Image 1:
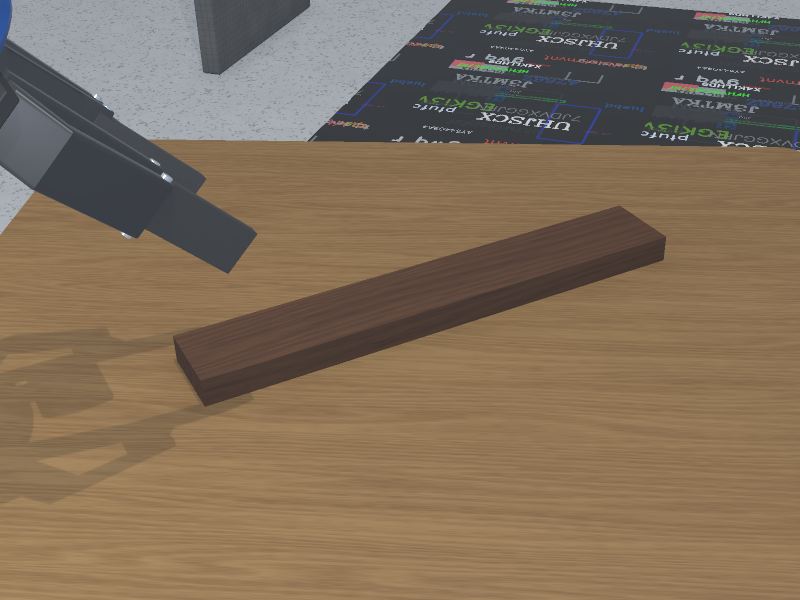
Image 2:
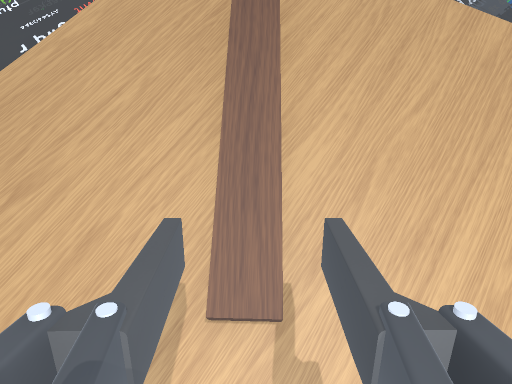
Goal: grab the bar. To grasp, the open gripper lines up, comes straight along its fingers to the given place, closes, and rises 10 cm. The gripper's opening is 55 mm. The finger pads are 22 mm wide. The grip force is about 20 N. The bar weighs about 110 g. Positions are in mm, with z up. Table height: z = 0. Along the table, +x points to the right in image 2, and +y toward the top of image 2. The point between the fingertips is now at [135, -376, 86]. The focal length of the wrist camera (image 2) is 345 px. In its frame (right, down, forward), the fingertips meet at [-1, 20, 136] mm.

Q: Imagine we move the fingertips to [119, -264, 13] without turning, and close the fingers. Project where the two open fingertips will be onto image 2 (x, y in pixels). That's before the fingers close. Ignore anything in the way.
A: [193, 124] and [269, 124]

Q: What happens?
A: A finger hits the bar on the way in.

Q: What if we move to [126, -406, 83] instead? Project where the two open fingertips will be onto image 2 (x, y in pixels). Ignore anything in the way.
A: [153, 326] and [304, 325]

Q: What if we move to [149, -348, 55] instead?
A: [226, 208] and [334, 208]

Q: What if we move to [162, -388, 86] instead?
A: [252, 275] and [397, 275]

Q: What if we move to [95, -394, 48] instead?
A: [110, 304] and [227, 304]
